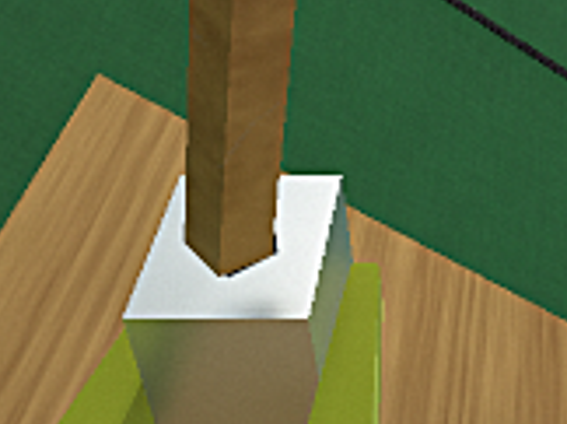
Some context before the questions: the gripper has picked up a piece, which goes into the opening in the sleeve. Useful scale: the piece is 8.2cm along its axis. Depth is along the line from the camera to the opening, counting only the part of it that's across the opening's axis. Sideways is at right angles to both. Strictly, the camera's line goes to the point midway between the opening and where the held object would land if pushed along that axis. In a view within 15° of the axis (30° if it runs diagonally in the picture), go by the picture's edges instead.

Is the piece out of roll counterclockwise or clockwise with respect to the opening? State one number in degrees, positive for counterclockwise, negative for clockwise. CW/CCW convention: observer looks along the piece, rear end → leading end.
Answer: -2
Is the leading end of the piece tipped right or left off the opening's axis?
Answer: Left
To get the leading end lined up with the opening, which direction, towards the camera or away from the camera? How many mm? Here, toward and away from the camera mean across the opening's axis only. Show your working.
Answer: Leading end at [232, 237], opening at [239, 241]
Gap along the axis ≈ 7.6 mm
Pushed straight in, it lands at [243, 288]
Its miss has a component of 45.8 px towards the camera
Scale that way ≈ 7.31 px/mm
Offset = 45.8 / 7.31 = 6.3 mm
Answer: 6.3 mm away
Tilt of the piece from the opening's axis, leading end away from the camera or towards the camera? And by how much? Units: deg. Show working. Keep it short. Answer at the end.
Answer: If it were straight, the piece would be seen about 43° from end-on
It's seen about 37° from end-on
Its rear end leans 43 - 37 = 6° towards the camera, so its leading end points away from the camera
Answer: 6 degrees away
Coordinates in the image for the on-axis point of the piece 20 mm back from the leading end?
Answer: [240, 95]
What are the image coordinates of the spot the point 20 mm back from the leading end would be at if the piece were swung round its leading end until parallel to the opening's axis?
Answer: [198, 84]
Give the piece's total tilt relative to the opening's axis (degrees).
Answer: 12
